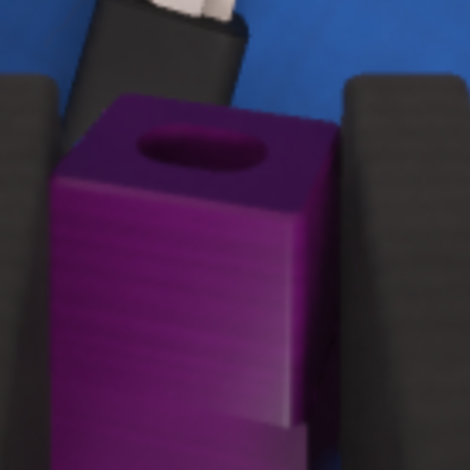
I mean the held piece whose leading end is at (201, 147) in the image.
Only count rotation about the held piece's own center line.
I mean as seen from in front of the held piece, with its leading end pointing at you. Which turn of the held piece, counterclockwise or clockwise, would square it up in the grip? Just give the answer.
Counterclockwise
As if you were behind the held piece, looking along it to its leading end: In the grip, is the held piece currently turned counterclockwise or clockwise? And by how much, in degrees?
Counterclockwise, 17°
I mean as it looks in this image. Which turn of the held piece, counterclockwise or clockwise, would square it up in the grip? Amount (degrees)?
Counterclockwise, 17°
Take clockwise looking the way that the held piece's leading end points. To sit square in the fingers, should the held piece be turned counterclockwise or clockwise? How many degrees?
Clockwise, 17°
